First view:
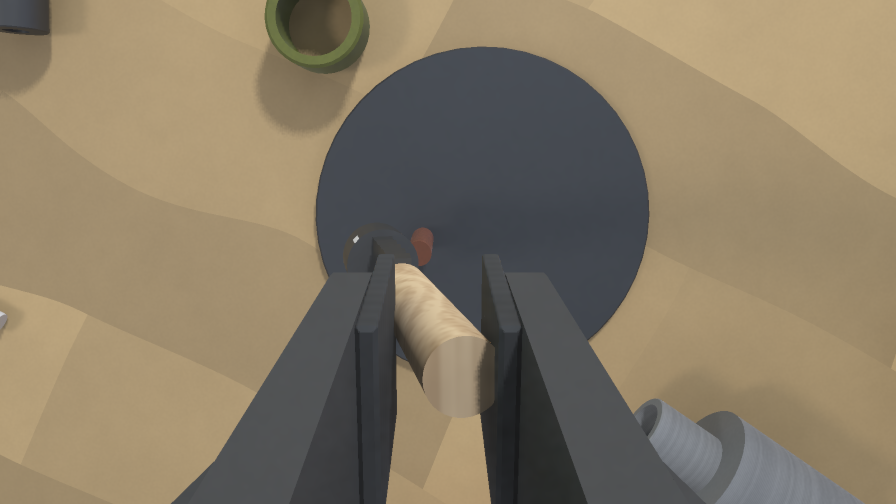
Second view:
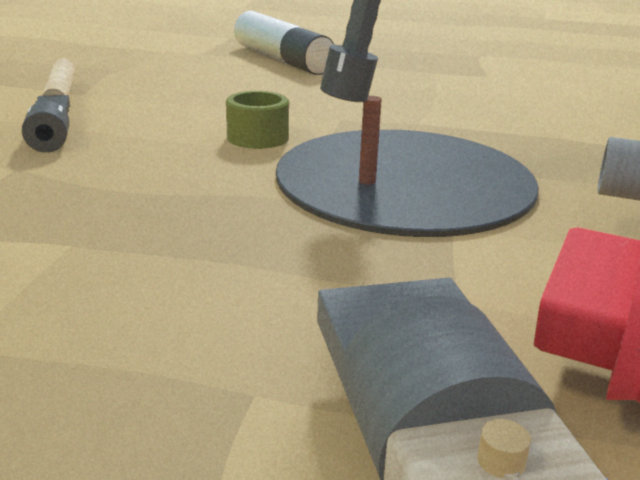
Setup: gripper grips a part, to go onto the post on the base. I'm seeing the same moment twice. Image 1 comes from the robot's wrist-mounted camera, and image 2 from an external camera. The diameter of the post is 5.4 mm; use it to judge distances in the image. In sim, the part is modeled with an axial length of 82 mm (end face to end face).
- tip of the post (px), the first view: [418, 253]
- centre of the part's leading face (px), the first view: [376, 255]
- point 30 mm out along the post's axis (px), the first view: [412, 278]
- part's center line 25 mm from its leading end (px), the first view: [391, 276]
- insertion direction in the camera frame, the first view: [0.01, -0.14, 0.99]
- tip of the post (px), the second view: [372, 98]
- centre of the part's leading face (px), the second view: [343, 94]
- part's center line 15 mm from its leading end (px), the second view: [356, 42]
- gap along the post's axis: 1.5 mm
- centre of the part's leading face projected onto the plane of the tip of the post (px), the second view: [343, 99]
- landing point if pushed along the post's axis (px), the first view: [376, 254]
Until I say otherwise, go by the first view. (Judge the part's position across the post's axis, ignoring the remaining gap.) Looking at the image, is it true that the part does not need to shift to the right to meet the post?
No
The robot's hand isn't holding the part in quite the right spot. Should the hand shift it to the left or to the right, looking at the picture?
It should shift it to the right.
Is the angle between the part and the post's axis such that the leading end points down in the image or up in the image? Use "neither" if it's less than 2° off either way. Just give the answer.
neither
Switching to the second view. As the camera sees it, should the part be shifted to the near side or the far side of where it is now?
the far side
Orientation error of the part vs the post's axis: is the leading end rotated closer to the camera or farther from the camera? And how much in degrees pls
3° closer
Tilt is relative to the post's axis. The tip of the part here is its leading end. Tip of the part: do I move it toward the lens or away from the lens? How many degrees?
Away from the lens, 3°
